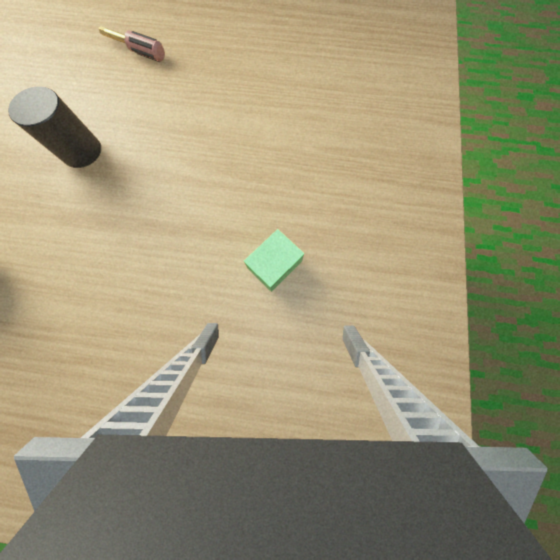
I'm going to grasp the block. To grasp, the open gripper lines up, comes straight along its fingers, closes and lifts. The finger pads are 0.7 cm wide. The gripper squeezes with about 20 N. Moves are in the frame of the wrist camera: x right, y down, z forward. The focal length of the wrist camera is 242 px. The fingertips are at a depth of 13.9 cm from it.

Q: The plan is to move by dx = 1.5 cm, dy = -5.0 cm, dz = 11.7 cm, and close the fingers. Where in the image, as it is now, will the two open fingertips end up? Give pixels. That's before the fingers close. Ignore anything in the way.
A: (260, 260) and (327, 261)

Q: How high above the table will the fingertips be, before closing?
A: 0.9 cm

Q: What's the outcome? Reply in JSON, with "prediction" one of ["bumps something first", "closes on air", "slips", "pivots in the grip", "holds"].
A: {"prediction": "bumps something first"}

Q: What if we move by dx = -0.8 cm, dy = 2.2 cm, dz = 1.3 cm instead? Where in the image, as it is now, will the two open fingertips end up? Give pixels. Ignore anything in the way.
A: (211, 360) and (324, 362)

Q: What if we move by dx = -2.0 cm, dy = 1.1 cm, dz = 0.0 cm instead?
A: (184, 349) and (308, 351)
